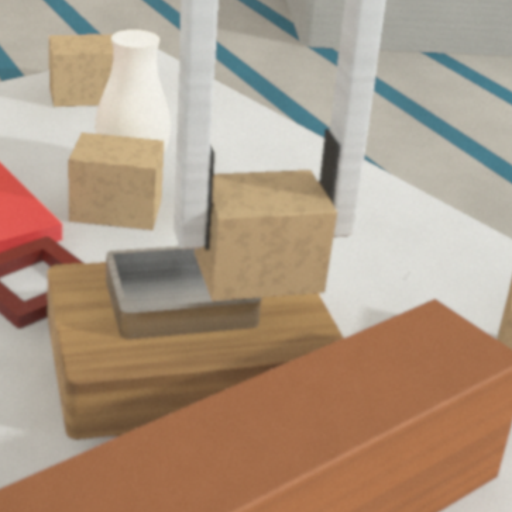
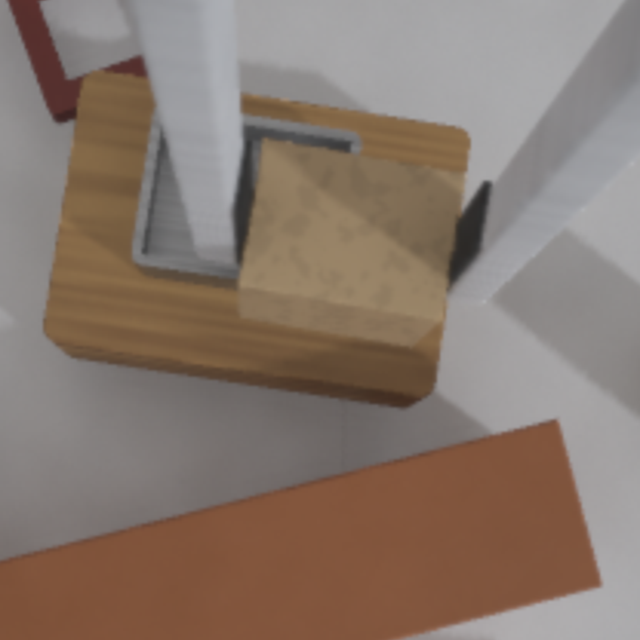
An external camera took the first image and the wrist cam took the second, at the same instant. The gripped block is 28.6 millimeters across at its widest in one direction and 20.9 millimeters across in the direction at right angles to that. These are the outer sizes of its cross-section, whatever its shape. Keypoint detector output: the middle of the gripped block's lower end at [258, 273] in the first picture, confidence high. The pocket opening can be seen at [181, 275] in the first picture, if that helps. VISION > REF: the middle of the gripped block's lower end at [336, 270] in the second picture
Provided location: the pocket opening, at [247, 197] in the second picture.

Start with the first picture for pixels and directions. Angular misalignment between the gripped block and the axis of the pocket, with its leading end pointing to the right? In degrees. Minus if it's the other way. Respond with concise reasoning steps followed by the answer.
Leading end at [258, 273]
20 mm back along its center line: [265, 205]
If it were straight, that would be at [265, 204]
The difference has a component of 0.6 px to the right
At about 4.14 px/mm, that's 0.6 / 4.14 = 0.1 mm
Its back end leans asin(0.1 / 20) = 0° that way
So: 0
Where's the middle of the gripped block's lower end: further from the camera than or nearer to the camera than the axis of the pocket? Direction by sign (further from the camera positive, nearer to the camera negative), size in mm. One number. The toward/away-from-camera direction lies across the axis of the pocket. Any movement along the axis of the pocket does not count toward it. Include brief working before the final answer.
The first picture: leading end at [258, 273], pocket at [181, 275]
The second picture: leading end at [336, 270], pocket at [247, 197]
Let g be the gap along the axis, d the offset away from the first picture's camera, and s the offset to the right in the first picture
s ≈ 19.4 mm
In the first picture it looks 1.7 mm out along the axis: 0.83 g + 0.56 d - 0.02 s = 1.7
In the second picture it looks -11.4 mm out along the axis: 0.33 g + 0.86 d - 0.4 s = -11.4
Solving: g = 7.2 mm, d = -7.0 mm
So: -7.0
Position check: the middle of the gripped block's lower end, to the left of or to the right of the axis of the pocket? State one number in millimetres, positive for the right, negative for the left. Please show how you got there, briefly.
Leading end at [258, 273], pocket at [181, 275]
Gap along the axis ≈ 7.3 mm
Pushed straight in, it lands at [255, 296]
Its miss has a component of 75.2 px to the right
Scale that way ≈ 3.88 px/mm
Offset = 75.2 / 3.88 = 19.4 mm
So: 19.4
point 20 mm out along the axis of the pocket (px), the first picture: [186, 209]
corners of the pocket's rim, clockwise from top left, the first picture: [112, 253], [230, 245], [255, 297], [127, 308]
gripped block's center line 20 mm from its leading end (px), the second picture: [349, 236]
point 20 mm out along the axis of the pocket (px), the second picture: [247, 152]
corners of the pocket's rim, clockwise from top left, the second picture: [163, 111], [351, 141], [330, 283], [141, 254]
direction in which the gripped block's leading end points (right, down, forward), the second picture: [-0.02, 0.01, 1.00]
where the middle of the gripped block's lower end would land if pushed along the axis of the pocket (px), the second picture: [331, 281]
